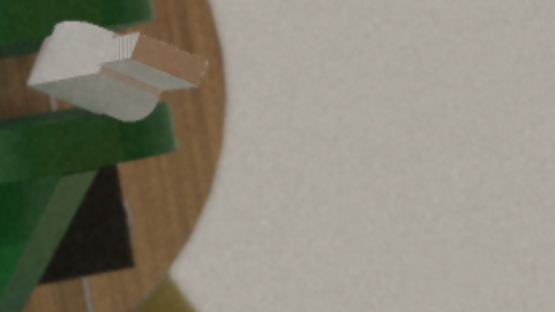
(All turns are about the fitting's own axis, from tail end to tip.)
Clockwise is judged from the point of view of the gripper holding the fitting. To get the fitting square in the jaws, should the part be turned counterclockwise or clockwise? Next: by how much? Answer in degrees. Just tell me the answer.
32 degrees clockwise
